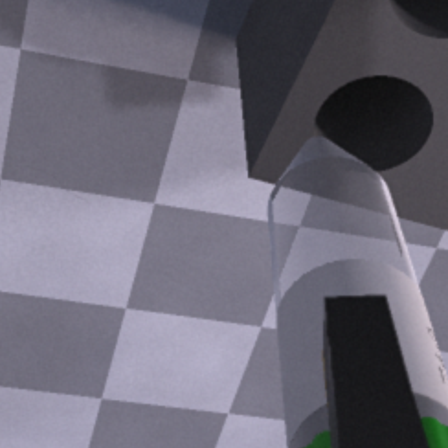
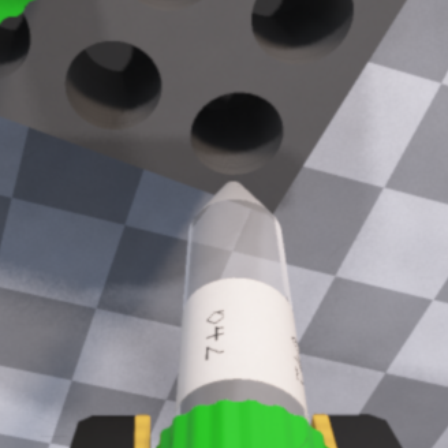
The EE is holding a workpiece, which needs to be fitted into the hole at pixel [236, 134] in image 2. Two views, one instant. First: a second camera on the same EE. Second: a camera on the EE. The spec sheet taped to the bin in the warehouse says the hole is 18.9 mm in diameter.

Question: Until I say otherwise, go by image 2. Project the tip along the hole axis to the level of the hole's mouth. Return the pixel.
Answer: (229, 175)
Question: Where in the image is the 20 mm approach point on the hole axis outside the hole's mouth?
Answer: (251, 188)
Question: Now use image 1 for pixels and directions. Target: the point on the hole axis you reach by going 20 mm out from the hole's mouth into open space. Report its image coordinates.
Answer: (401, 214)
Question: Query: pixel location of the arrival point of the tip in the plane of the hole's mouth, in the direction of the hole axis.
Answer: (312, 125)
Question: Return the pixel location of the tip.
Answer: (317, 148)
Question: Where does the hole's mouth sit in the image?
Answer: (373, 125)
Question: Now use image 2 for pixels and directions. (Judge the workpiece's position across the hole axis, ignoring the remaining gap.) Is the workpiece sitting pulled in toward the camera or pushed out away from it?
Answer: Pushed out away from the camera, 9 mm.
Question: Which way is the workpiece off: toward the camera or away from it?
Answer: Away from the camera, 9 mm.
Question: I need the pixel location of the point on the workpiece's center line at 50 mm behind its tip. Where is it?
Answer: (240, 406)
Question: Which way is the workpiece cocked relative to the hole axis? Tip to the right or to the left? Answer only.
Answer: right
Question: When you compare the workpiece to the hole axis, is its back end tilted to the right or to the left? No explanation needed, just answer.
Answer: left
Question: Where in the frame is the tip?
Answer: (233, 190)
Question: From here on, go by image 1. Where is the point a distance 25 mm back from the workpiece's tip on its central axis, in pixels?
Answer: (339, 259)
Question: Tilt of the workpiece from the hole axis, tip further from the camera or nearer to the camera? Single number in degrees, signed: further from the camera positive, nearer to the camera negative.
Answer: 5.9
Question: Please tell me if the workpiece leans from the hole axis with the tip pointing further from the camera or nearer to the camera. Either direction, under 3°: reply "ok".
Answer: further
